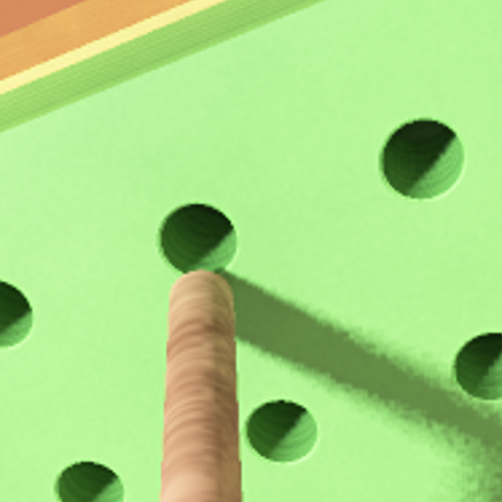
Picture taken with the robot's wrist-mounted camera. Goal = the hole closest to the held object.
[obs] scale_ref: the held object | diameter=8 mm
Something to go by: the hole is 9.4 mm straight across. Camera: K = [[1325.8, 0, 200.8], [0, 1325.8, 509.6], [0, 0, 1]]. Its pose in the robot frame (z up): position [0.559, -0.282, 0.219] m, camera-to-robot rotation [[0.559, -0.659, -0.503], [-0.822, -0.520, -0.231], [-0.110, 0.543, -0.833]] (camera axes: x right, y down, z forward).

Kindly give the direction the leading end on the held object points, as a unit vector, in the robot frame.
[-0.03, 0.11, -0.99]
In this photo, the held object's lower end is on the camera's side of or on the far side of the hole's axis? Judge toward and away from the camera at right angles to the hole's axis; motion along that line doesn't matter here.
far side
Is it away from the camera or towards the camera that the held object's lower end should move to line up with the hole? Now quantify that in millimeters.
6.1 mm towards
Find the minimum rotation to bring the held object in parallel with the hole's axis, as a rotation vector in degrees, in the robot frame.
[-6, -2, 0]
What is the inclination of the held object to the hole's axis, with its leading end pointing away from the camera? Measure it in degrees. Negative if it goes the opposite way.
-0.3
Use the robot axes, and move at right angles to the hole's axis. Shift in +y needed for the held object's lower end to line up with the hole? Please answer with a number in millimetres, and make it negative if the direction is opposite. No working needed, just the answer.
4.1
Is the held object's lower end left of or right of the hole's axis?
right
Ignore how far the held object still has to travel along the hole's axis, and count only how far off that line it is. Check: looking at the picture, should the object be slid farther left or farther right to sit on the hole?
Farther left
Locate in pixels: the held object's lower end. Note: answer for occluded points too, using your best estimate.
(201,298)
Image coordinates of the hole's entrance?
(198,242)
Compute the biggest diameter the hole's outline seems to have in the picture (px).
77
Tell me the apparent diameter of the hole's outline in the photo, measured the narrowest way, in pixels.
72
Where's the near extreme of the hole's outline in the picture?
(208,206)
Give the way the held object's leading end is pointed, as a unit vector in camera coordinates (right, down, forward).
[0.00, -0.57, 0.82]
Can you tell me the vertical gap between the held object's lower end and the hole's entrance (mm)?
2.1
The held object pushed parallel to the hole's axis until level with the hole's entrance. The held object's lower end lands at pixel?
(203,291)
